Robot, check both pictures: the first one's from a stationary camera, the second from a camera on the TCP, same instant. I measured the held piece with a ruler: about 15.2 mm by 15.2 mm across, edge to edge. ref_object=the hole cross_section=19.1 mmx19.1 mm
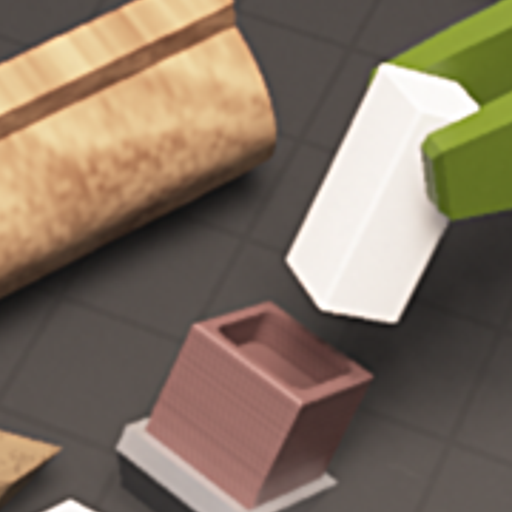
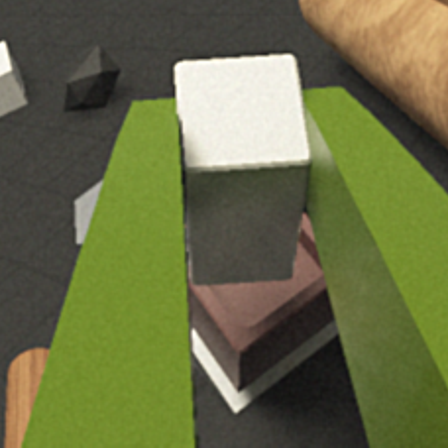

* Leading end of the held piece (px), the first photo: (340, 292)
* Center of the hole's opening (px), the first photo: (285, 349)
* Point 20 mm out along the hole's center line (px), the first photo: (333, 249)
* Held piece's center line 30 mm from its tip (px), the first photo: (418, 136)
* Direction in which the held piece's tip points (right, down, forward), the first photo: [-0.41, 0.83, 0.38]
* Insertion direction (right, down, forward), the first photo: [-0.40, 0.83, 0.38]
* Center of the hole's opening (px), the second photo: (252, 252)
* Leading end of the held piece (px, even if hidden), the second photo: (236, 235)
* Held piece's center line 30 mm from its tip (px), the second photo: (240, 139)
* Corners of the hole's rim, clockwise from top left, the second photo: (173, 240), (262, 180), (334, 266), (242, 334)
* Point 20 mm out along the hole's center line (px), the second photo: (255, 199)
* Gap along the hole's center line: 14 mm
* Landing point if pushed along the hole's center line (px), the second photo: (236, 270)
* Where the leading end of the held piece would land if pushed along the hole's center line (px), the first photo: (306, 362)
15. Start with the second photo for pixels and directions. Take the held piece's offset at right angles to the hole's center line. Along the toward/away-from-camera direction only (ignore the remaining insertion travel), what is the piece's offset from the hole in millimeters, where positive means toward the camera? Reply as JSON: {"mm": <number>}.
{"mm": 3}
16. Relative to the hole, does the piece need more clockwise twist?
No.
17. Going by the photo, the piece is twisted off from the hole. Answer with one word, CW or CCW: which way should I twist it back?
CCW
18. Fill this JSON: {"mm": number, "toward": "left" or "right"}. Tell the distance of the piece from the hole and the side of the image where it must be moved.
{"mm": 3, "toward": "right"}
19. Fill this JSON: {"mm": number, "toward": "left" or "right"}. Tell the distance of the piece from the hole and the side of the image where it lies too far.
{"mm": 3, "toward": "left"}
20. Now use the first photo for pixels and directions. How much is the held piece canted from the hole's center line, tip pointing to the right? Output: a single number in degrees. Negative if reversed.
-0.3
